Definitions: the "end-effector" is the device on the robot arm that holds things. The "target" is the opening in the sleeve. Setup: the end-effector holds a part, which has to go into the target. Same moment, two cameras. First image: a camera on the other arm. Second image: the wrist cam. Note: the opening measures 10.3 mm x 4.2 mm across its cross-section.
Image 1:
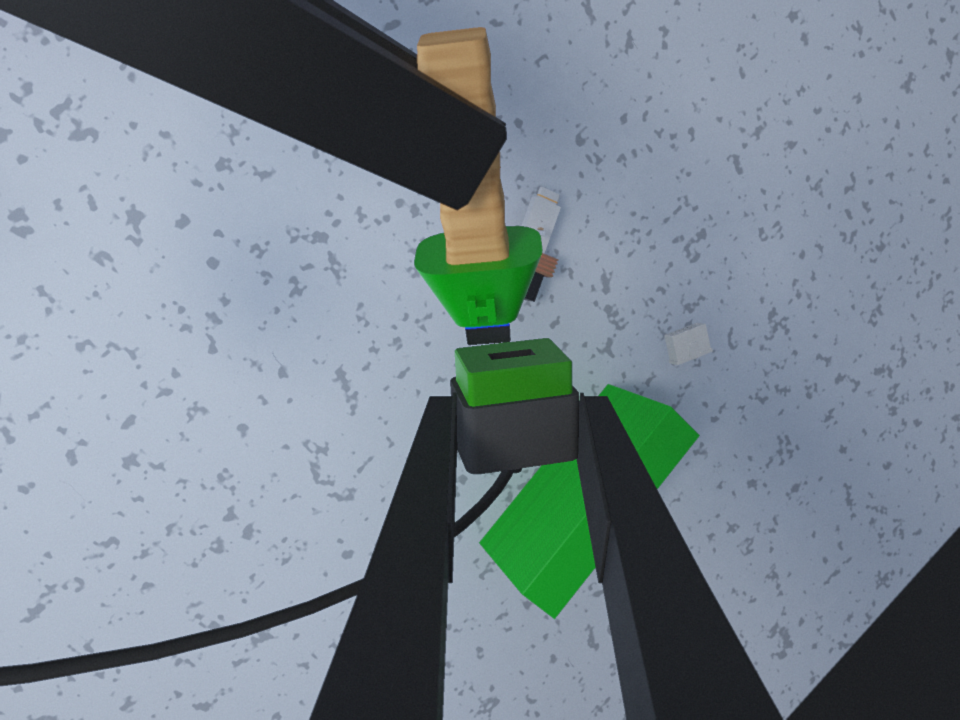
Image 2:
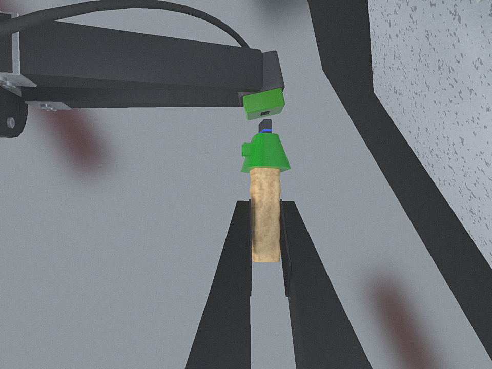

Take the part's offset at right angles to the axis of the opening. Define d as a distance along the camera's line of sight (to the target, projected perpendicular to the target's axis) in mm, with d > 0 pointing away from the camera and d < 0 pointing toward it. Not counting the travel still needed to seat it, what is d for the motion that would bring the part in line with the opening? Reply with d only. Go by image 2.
5

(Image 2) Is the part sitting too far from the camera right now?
No

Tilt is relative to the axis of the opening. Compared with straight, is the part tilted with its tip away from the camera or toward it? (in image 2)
It's tilted with its tip away from the camera.

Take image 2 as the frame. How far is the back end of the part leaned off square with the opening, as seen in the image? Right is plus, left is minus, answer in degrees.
-12°

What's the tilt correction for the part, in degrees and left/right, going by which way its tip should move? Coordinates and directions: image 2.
12° left

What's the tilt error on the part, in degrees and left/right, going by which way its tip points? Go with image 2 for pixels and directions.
12° right

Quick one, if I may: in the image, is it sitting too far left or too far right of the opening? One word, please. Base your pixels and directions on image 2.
left
